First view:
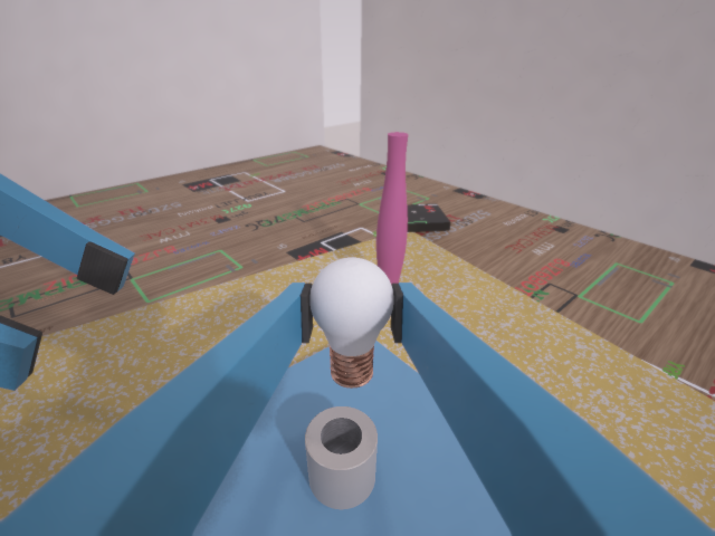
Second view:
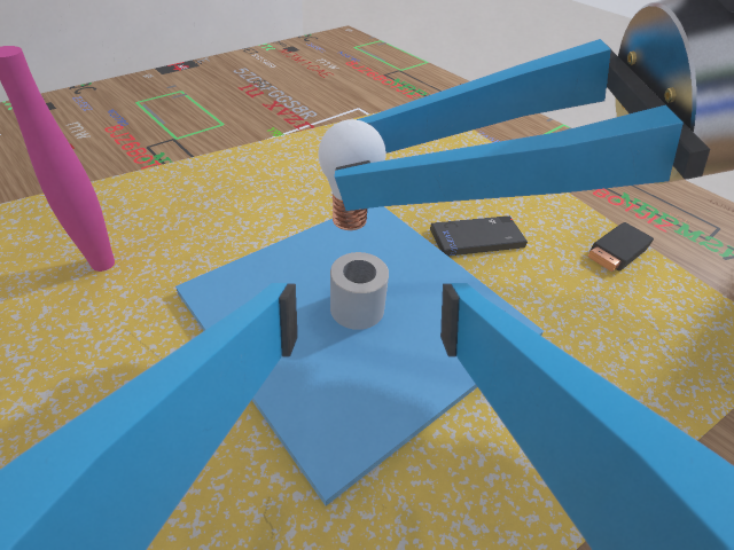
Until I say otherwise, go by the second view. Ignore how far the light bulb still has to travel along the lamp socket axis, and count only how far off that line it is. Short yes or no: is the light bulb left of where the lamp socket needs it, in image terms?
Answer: Yes
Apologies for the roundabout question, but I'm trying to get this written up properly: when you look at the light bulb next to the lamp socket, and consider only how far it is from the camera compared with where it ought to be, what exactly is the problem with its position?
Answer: It's too far from the camera
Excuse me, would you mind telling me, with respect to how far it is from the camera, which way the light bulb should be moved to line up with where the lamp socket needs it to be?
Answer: Nearer the camera
